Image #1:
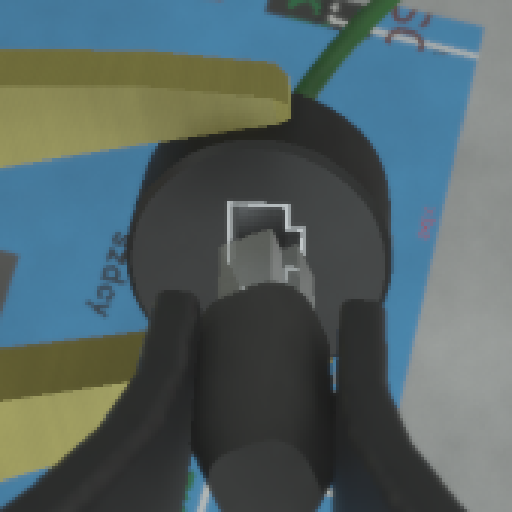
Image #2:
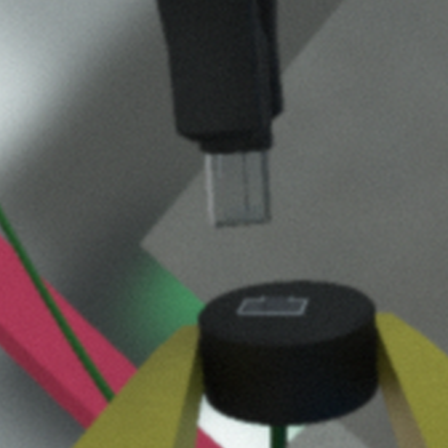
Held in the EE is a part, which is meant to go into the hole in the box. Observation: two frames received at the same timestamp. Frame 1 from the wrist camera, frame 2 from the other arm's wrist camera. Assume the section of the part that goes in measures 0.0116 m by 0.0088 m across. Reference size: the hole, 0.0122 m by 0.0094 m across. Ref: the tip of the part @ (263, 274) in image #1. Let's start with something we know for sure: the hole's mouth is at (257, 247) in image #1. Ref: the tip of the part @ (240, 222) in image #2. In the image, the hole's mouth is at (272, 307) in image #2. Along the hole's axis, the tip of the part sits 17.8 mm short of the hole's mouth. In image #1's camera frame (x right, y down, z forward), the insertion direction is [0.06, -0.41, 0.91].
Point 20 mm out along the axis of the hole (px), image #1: (247, 324)
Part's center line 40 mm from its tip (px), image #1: (264, 473)
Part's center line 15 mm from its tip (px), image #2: (235, 149)
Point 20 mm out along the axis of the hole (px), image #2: (266, 213)
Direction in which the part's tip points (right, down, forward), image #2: [0.06, 1.00, -0.01]
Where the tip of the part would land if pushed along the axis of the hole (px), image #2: (246, 304)
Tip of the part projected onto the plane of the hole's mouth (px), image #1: (271, 208)
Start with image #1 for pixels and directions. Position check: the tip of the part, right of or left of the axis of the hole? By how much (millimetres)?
Right, 1 mm
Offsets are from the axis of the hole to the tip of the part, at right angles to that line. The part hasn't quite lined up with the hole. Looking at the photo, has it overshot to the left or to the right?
It has overshot to the right.
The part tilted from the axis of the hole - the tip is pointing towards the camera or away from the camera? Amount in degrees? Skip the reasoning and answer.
0 deg
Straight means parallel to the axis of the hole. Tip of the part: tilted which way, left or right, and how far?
3° to the left
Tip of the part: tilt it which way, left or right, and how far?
3° to the right
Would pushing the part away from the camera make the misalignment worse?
No
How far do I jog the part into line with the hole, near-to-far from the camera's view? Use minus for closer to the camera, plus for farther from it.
+6 mm
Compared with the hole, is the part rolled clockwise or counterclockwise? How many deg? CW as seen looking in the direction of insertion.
Counterclockwise, 24 deg
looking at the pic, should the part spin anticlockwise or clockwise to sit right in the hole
clockwise
